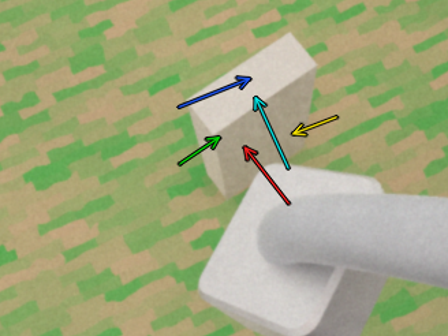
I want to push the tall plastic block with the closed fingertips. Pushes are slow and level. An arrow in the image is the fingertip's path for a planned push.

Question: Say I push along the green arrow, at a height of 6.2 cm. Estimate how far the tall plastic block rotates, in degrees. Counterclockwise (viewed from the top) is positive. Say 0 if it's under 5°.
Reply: 0
